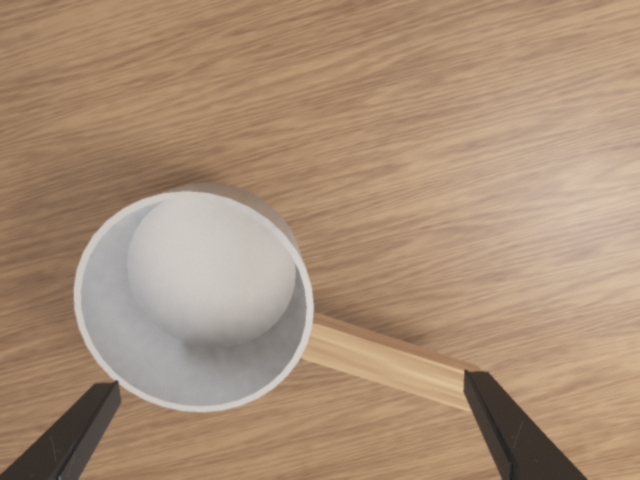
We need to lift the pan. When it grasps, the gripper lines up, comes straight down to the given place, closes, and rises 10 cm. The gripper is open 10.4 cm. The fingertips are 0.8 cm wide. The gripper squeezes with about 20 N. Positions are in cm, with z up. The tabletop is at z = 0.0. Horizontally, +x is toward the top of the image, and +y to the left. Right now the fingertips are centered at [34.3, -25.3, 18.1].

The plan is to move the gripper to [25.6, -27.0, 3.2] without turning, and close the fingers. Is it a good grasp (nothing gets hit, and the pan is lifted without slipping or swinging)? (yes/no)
no

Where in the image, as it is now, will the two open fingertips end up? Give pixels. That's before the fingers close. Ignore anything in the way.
[243, 384] and [420, 379]

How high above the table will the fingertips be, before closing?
3.2 cm

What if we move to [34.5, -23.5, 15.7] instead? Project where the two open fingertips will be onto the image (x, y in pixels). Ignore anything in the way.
[87, 348] and [392, 339]

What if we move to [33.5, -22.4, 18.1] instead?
[25, 414] and [365, 403]

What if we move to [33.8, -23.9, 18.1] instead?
[73, 405] and [414, 395]

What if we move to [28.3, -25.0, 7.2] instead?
[192, 379] and [396, 373]

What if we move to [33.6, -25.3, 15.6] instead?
[145, 370] and [444, 361]

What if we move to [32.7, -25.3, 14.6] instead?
[154, 376] and [436, 368]
